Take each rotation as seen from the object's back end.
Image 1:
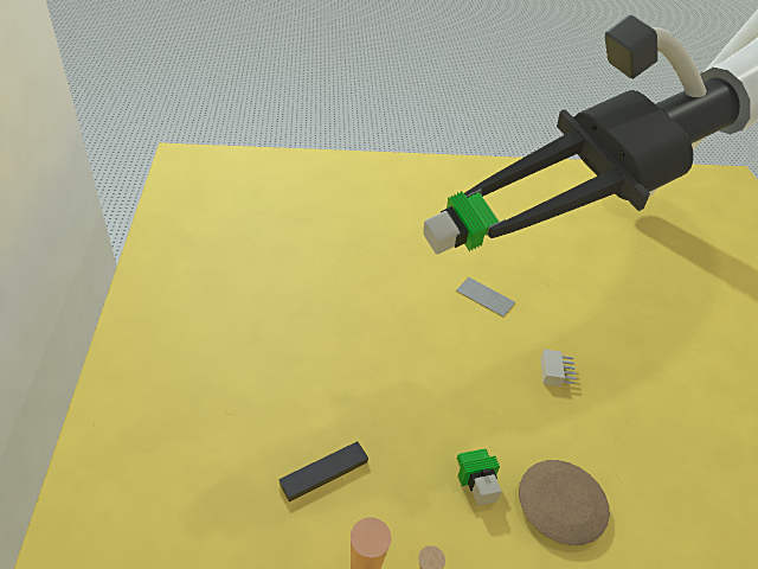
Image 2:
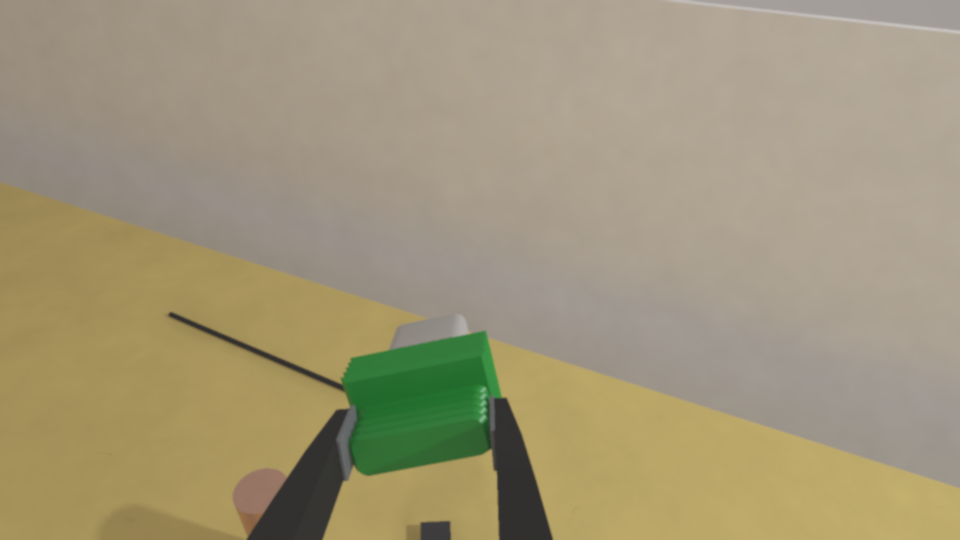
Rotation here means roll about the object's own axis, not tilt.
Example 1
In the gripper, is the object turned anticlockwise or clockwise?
Anticlockwise
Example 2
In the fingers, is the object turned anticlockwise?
Yes
